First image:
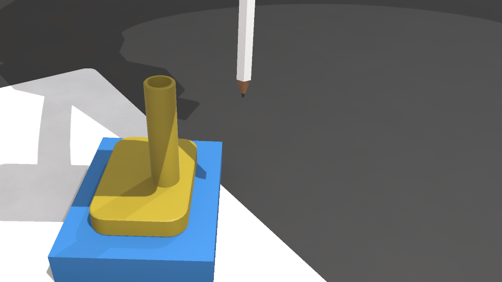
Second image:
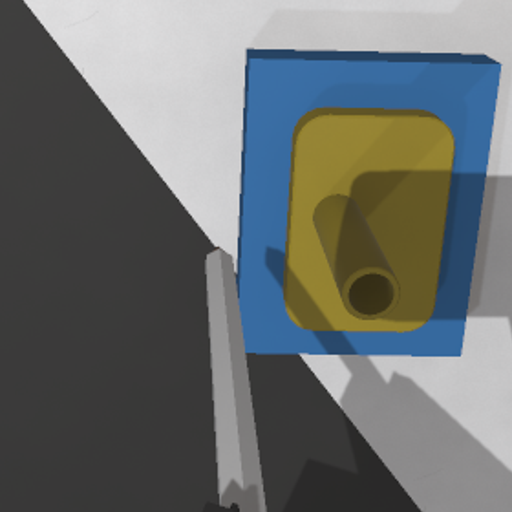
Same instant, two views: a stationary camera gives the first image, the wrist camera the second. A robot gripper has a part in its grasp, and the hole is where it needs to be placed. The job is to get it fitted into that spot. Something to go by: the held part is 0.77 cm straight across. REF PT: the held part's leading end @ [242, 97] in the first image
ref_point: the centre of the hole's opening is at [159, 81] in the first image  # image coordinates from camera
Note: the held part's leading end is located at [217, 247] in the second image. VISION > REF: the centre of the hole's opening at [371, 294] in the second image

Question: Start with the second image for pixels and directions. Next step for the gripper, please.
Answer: Move the part 36.1 mm right and 24.9 mm farther from the camera. Then push it straight in.
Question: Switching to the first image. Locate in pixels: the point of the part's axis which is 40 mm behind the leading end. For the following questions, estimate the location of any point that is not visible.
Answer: [246, 16]
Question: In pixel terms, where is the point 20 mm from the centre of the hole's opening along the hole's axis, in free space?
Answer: [157, 44]
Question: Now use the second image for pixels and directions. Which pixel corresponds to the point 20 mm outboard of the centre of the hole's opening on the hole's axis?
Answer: [386, 327]
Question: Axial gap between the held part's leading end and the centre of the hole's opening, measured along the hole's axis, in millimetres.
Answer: 0.2 mm
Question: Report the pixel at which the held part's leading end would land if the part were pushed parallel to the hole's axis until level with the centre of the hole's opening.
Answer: [217, 247]
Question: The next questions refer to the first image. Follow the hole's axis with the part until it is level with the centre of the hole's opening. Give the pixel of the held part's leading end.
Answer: [242, 97]
